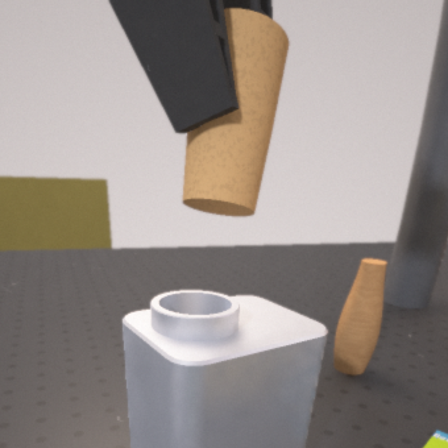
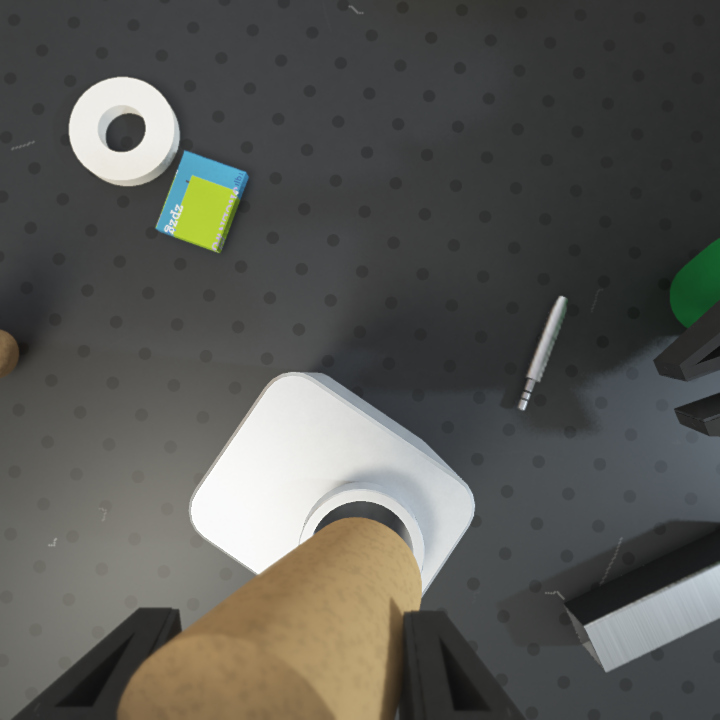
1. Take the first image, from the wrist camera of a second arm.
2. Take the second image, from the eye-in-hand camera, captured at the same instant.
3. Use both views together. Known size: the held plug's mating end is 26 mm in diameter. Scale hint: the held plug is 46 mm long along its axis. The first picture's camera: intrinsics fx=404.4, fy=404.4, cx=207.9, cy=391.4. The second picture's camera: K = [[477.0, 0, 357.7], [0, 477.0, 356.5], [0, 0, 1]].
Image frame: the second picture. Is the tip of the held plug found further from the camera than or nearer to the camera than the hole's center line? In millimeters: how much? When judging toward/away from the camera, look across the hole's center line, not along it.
7.1 mm nearer
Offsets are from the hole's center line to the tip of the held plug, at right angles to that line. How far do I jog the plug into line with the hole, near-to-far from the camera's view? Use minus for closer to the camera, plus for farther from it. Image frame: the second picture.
+7.1 mm
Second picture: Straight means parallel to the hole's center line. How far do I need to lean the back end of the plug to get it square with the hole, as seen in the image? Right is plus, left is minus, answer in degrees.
16.7°
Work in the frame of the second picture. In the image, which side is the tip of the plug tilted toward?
Right
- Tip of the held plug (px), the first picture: (218, 208)
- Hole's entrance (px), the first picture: (195, 302)
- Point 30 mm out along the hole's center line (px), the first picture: (197, 213)
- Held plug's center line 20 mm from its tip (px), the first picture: (228, 139)
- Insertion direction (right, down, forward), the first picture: [-0.04, 0.87, 0.50]
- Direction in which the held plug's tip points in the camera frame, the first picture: [-0.14, 0.96, 0.24]
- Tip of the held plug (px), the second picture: (360, 579)
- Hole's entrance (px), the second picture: (361, 553)
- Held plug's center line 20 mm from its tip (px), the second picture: (322, 636)
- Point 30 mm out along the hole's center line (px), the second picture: (362, 612)
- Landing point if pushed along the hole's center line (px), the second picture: (359, 525)
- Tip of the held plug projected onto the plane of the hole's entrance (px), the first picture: (213, 305)
